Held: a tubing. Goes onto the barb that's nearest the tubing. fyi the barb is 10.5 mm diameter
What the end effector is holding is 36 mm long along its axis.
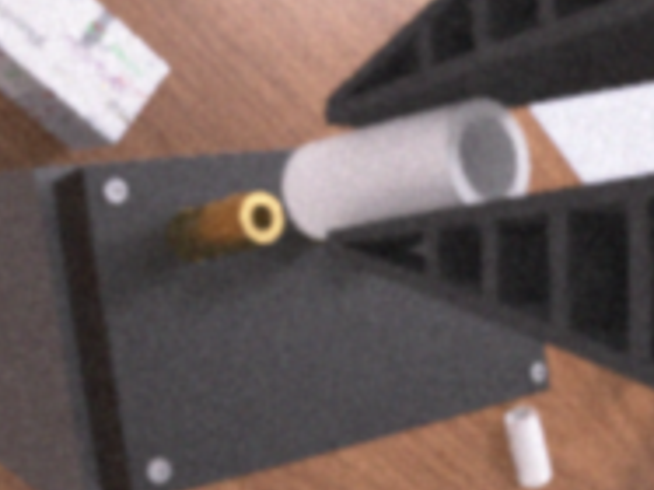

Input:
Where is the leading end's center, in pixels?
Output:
(323, 190)
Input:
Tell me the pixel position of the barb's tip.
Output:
(262, 217)
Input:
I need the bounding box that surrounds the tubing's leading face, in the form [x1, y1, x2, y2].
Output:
[282, 142, 361, 239]
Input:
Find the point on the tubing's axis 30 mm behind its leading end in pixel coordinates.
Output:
(458, 163)
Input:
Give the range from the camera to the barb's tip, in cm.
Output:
17.0 cm
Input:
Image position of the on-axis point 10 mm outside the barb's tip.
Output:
(295, 209)
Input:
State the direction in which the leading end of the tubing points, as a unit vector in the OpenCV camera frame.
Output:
[-0.49, 0.00, 0.87]
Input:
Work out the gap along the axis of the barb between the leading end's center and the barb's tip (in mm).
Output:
19.8 mm
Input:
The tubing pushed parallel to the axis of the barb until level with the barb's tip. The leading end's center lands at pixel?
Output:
(255, 208)
